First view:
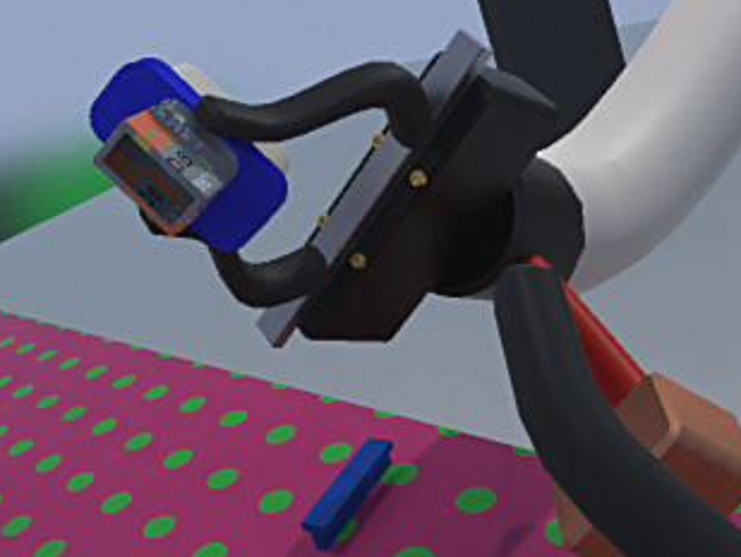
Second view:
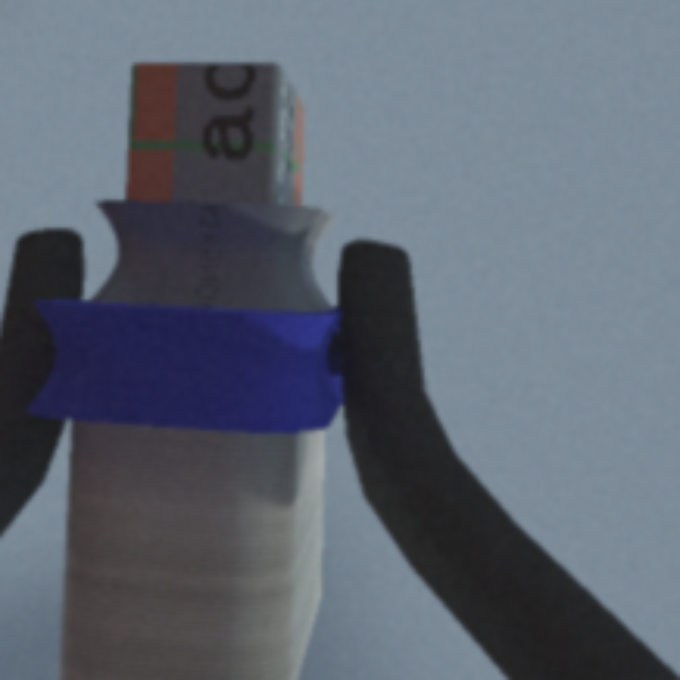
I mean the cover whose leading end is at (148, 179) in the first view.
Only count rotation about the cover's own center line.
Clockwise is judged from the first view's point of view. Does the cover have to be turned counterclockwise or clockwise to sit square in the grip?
counterclockwise
